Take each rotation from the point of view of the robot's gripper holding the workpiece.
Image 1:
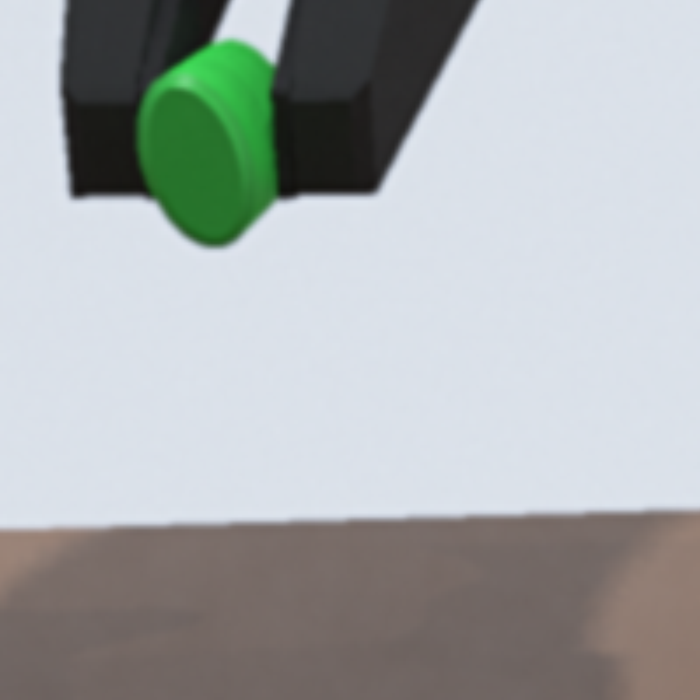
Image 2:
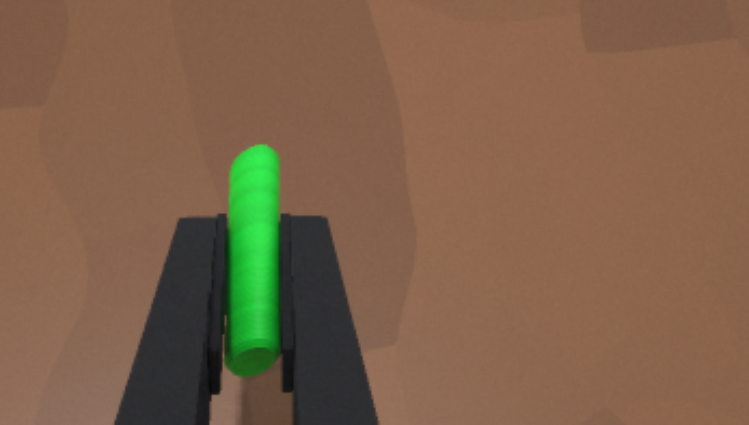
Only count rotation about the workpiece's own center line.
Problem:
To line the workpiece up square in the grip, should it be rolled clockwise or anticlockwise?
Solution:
Anticlockwise
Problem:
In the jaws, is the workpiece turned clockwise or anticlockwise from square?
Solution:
Clockwise
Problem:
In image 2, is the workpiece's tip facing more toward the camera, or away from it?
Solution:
Away
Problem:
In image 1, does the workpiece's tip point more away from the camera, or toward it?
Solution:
Toward
